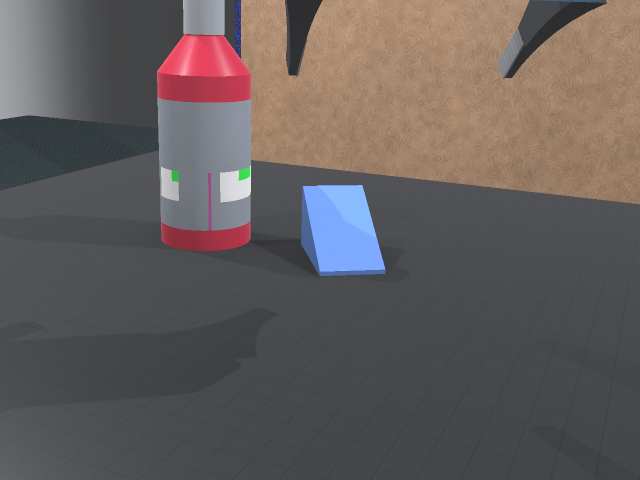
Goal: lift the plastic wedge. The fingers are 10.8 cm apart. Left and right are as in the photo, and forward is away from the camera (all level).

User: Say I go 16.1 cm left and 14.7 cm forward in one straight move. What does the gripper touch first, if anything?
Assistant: The bottle
